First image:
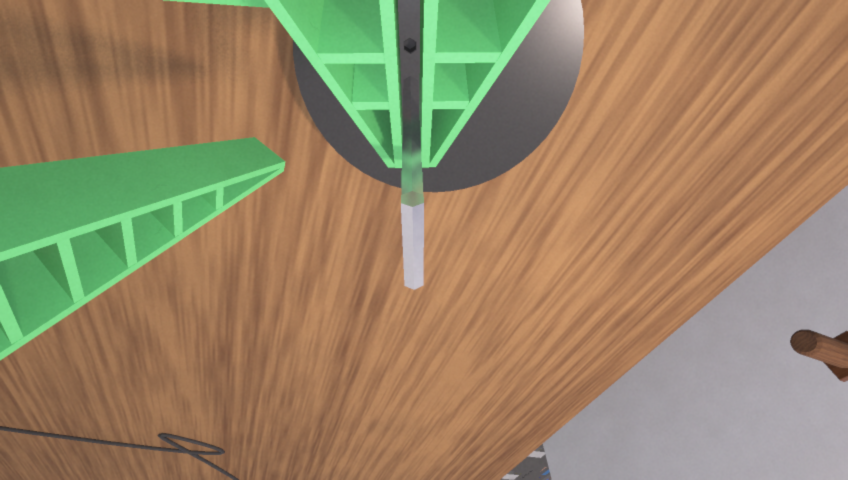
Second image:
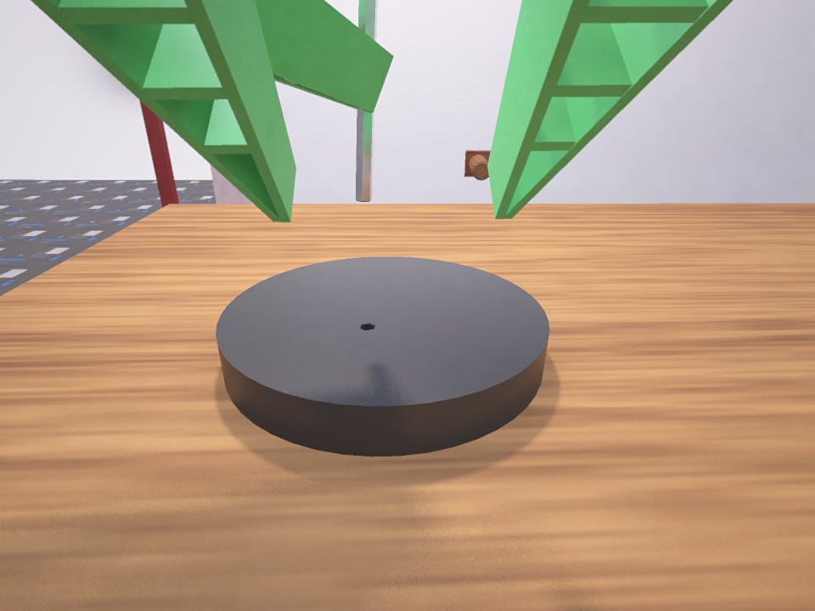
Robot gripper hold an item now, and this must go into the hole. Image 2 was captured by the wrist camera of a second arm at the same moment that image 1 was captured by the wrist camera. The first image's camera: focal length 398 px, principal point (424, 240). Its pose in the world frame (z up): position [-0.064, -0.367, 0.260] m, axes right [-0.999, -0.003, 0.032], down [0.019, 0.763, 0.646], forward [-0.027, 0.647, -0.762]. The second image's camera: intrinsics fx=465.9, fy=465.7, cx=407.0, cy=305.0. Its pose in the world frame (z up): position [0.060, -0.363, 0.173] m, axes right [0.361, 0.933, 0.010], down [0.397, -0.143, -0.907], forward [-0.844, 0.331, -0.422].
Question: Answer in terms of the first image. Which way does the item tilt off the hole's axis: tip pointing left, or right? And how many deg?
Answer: 0 degrees
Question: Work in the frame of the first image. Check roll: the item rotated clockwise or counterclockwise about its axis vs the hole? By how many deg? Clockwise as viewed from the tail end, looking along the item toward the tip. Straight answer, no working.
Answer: 0 degrees
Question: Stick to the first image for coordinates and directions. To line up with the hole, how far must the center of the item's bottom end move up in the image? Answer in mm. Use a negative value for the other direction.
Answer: 0.0
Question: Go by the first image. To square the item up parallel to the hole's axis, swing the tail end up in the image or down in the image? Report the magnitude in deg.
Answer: Up, 3 degrees
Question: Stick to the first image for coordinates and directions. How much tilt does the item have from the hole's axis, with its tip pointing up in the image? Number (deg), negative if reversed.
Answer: 3
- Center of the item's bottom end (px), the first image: (410, 83)
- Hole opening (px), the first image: (409, 46)
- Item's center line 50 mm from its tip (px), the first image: (412, 186)
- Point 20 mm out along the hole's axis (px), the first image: (410, 63)
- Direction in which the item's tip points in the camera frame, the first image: [-0.03, -0.69, 0.73]
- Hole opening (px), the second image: (367, 326)
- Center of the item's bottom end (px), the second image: (363, 200)
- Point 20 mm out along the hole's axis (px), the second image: (365, 265)
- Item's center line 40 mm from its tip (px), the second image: (367, 34)
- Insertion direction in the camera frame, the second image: [-0.01, 0.91, 0.42]
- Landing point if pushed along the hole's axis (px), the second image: (367, 326)
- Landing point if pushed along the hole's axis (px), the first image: (409, 46)
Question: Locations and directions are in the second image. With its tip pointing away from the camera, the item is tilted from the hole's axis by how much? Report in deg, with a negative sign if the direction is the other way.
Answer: -1
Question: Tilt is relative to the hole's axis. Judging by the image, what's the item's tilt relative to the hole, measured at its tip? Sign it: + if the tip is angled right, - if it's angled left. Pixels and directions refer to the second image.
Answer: -3°
